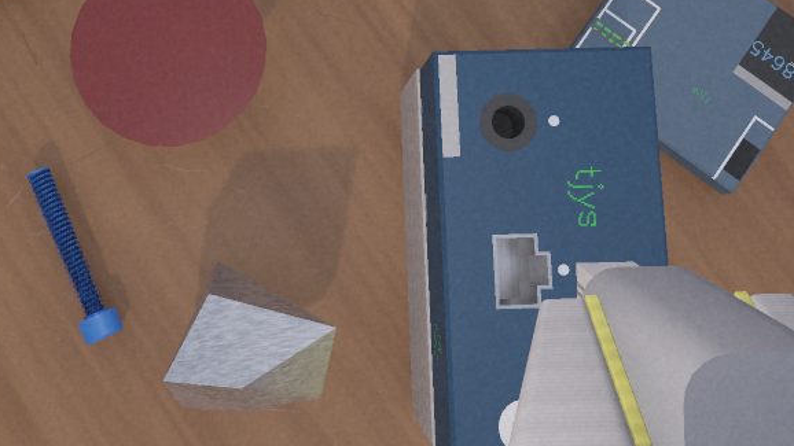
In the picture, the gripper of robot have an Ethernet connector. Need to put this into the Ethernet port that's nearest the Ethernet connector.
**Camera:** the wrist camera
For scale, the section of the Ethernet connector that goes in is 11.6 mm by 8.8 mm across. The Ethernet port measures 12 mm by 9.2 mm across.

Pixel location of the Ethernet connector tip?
[605, 311]
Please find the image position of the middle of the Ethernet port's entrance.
[516, 271]
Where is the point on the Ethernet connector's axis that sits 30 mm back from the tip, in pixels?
[698, 398]
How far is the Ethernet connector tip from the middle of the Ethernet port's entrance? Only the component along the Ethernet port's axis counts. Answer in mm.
Can't tell exactly when looking along the axis: about 52 to 71 mm. A look from the side would settle it.
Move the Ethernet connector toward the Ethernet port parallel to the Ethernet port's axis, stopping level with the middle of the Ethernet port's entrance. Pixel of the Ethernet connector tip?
[498, 282]
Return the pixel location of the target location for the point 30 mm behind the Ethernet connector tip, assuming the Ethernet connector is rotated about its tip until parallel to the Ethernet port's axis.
[710, 340]
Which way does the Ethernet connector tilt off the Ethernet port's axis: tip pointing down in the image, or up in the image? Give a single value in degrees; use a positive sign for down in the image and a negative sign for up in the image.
-9
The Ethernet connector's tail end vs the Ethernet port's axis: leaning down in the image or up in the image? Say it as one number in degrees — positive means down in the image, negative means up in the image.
9
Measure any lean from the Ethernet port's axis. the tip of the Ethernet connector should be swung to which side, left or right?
left
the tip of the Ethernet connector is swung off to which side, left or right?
right
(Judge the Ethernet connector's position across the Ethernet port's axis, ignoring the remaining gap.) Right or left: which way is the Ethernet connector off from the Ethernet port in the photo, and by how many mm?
Left, 3.3 mm
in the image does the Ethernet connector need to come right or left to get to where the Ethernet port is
right
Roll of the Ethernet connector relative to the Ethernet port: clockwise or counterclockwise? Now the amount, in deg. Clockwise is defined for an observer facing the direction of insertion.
0°
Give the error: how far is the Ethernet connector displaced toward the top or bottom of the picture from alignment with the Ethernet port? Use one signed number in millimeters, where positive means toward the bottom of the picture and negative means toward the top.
+2.0 mm
